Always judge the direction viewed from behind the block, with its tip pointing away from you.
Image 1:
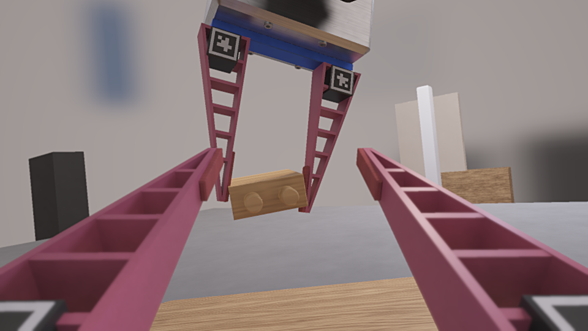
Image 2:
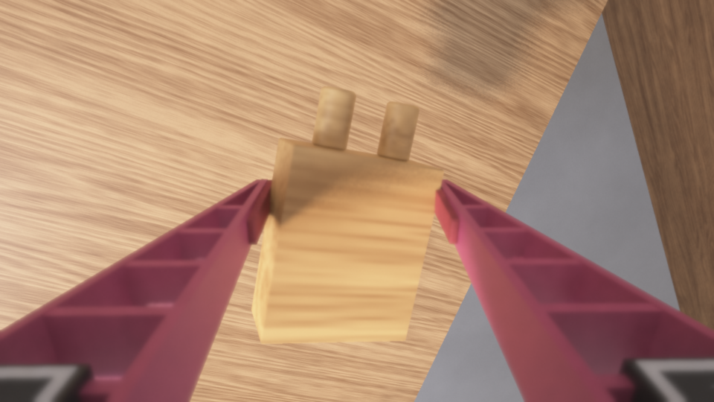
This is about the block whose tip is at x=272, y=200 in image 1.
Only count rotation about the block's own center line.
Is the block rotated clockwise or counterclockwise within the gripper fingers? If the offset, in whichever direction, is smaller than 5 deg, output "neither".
clockwise
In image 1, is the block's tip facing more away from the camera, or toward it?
toward
